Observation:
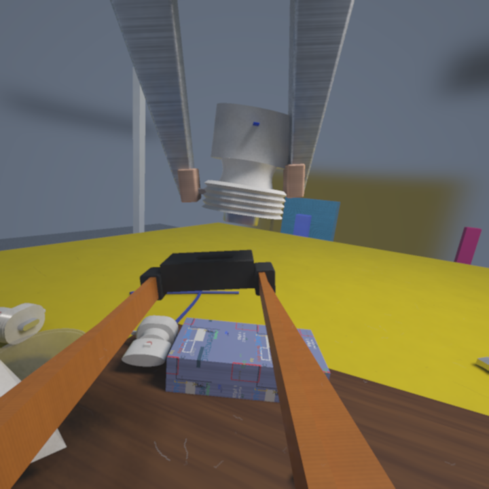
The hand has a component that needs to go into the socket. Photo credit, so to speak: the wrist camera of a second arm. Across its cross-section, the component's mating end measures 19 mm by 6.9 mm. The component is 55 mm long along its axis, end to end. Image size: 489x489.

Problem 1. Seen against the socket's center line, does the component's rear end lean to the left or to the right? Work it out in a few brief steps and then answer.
Tip at (240, 223)
50 mm back along its center line: (255, 123)
If it were straight, that would be at (235, 121)
The difference has a component of 19.4 px to the right
At about 2.03 px/mm, that's 19.4 / 2.03 = 9.6 mm
Its rear end leans asin(9.6 / 50) = 11° that way, so its tip points to the left
Final answer: right
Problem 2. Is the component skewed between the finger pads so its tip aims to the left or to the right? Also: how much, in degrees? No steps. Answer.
11 degrees left
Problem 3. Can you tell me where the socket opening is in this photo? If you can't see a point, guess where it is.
(215, 256)
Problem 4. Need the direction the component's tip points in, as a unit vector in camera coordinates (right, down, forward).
[-0.15, 0.97, 0.21]
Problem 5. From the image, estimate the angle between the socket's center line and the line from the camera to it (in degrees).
75
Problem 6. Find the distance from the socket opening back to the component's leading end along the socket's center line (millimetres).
18.0
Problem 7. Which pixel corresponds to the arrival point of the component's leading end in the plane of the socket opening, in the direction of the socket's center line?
(241, 255)
